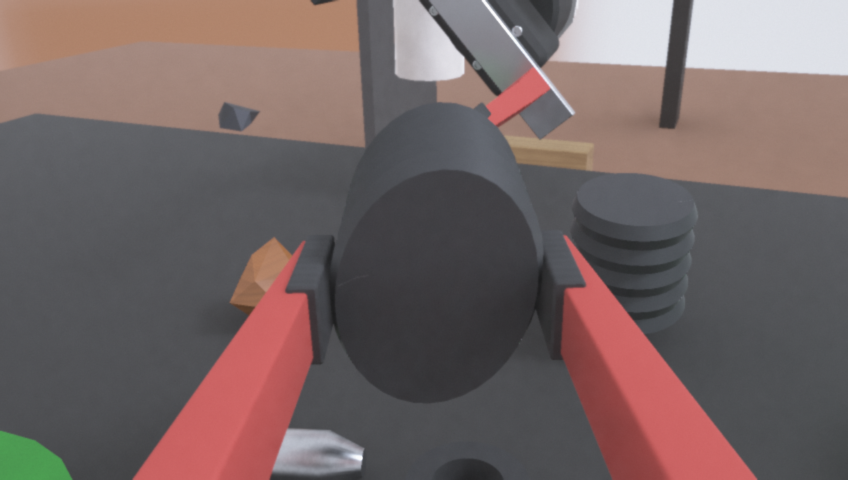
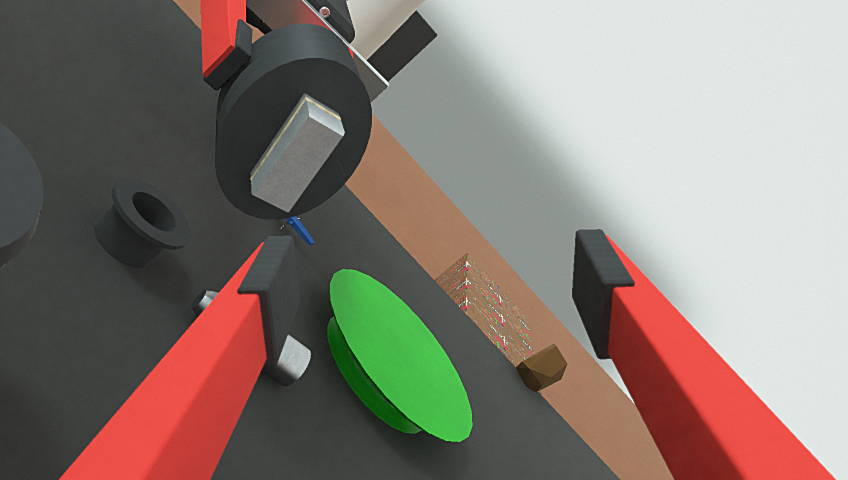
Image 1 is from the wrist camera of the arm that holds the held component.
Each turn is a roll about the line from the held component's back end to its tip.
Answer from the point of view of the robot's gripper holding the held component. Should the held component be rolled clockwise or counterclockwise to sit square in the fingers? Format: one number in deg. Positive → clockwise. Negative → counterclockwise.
-11

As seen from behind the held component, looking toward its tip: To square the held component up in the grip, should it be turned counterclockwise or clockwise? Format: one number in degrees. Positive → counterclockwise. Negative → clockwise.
11
